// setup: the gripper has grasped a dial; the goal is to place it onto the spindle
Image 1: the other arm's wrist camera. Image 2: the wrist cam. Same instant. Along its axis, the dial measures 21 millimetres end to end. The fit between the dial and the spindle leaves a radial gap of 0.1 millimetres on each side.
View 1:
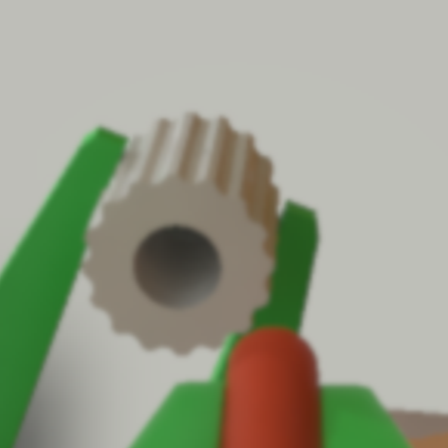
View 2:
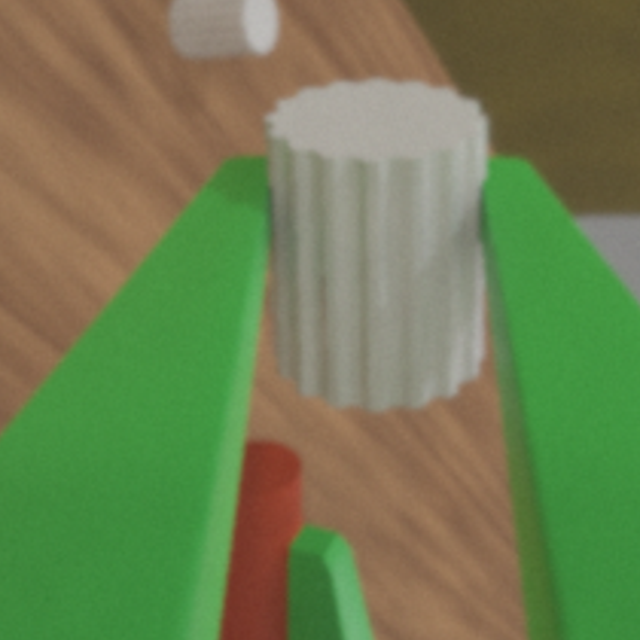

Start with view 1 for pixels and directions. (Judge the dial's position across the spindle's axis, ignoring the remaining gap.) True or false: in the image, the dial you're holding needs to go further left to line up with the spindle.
False

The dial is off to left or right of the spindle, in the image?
Left

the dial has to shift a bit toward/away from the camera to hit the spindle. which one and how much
away, 4.7 mm

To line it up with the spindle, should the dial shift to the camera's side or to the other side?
the other side

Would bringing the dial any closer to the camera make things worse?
Yes
